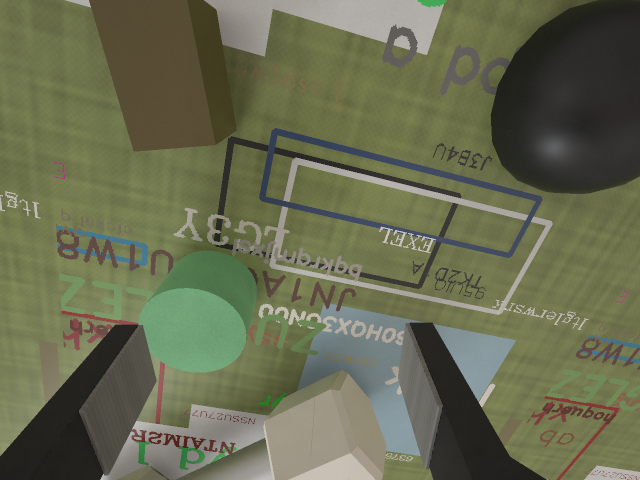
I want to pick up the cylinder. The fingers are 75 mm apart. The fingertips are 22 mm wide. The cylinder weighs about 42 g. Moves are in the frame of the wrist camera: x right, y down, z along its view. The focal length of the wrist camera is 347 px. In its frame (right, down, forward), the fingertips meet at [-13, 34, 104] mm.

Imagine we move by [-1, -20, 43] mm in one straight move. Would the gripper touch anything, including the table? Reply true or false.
true

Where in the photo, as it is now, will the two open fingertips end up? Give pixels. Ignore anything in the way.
[197, 273] and [375, 273]

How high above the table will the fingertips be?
18 mm
